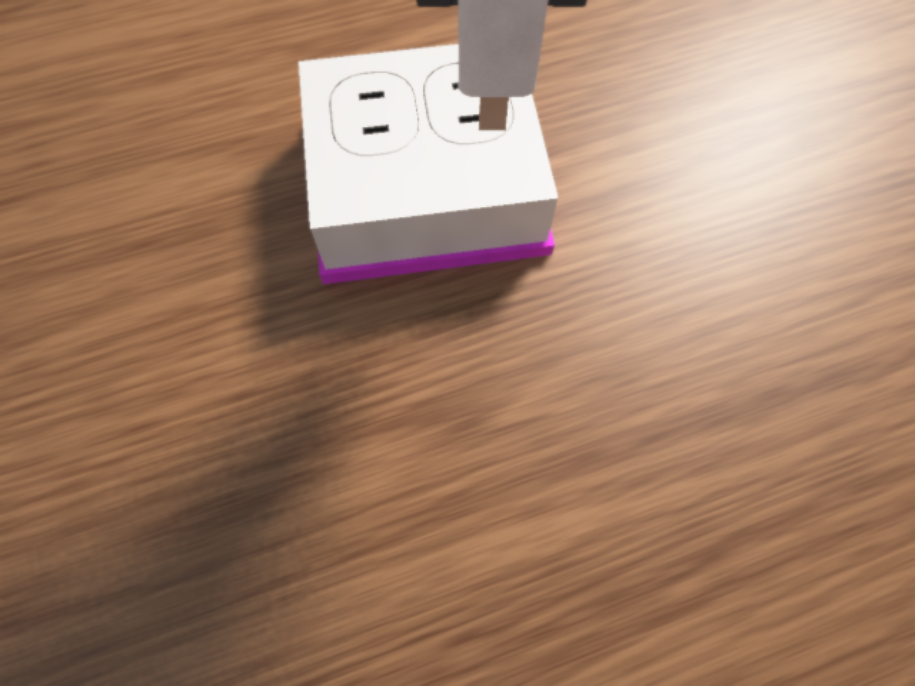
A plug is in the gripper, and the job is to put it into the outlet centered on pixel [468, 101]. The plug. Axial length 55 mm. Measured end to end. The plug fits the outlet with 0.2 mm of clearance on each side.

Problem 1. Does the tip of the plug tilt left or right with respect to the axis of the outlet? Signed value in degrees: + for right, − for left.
0.0
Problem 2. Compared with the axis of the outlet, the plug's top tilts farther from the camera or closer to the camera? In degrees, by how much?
0.0 degrees
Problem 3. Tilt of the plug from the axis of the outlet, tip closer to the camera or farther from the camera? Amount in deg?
0.0 degrees
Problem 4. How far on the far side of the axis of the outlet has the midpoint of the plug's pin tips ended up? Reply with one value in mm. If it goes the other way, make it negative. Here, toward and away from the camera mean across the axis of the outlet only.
-26
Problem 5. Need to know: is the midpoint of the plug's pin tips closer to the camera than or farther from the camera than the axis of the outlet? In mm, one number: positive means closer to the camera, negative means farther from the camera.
+26
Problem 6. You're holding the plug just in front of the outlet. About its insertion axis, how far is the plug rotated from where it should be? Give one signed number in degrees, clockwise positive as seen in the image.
+8.4°
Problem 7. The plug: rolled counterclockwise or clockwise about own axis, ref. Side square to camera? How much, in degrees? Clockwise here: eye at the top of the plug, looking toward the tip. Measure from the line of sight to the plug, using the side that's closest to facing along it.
4.1 degrees counterclockwise
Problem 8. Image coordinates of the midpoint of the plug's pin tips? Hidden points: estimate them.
(491, 108)
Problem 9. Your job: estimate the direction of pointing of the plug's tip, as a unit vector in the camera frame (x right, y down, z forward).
[0.00, 0.40, 0.92]
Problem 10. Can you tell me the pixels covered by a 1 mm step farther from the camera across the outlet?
2.7
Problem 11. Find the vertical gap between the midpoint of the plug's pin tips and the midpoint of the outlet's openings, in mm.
25
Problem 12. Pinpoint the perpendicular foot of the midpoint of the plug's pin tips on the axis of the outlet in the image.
(469, 27)
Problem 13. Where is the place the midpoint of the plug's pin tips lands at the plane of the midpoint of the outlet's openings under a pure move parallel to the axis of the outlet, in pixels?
(486, 176)
